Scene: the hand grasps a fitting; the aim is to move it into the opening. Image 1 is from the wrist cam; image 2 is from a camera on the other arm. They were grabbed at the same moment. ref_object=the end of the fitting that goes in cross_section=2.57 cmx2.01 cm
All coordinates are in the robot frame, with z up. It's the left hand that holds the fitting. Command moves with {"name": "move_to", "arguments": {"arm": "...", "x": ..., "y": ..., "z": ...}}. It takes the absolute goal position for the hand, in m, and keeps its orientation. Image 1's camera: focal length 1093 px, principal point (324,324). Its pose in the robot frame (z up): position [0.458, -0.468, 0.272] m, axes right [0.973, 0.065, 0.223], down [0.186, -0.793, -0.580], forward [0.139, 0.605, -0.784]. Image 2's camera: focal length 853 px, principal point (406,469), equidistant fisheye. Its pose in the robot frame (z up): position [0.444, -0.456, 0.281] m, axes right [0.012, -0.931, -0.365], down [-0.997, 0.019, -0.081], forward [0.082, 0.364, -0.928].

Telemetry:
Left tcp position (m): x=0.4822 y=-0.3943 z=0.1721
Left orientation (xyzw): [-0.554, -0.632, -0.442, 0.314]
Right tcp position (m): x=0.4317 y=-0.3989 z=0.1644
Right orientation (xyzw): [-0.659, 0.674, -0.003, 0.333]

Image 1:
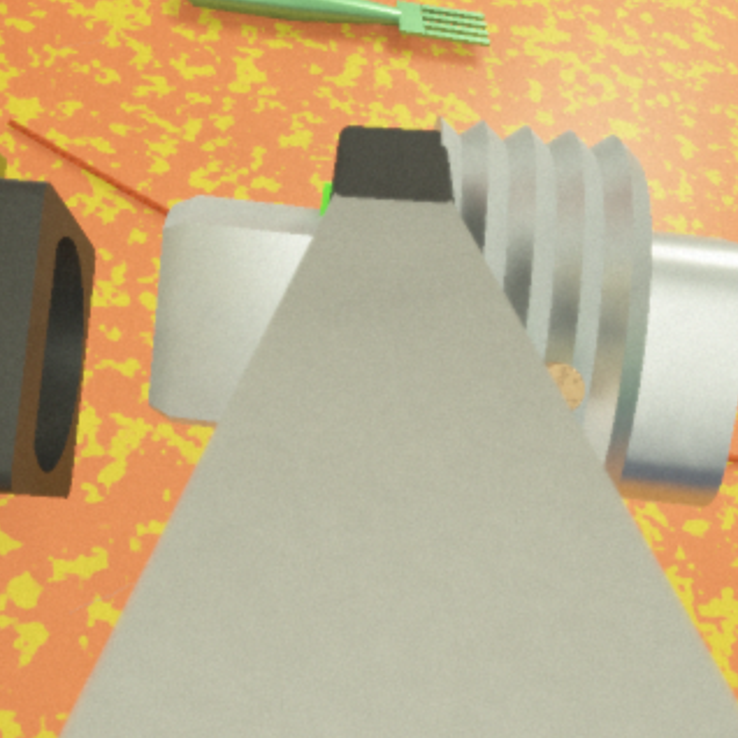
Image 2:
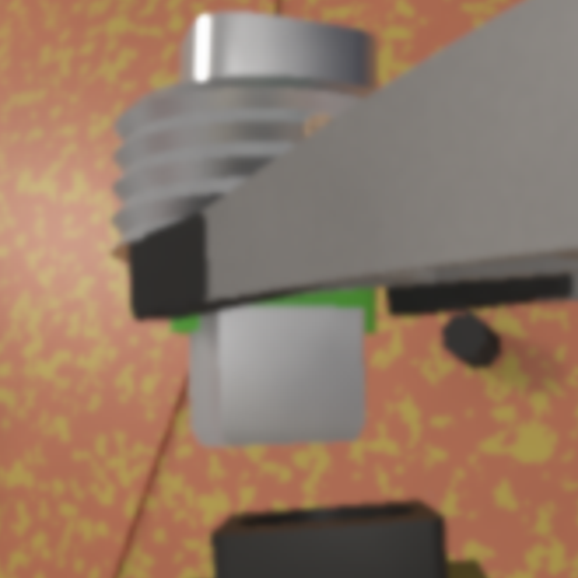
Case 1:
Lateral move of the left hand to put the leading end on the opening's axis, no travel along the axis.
{"name": "move_to", "arguments": {"arm": "left", "x": 0.4828, "y": -0.3997, "z": 0.1691}}
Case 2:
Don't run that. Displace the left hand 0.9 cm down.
{"name": "move_to", "arguments": {"arm": "left", "x": 0.4822, "y": -0.3943, "z": 0.1631}}
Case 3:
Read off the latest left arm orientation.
[-0.554, -0.632, -0.442, 0.314]
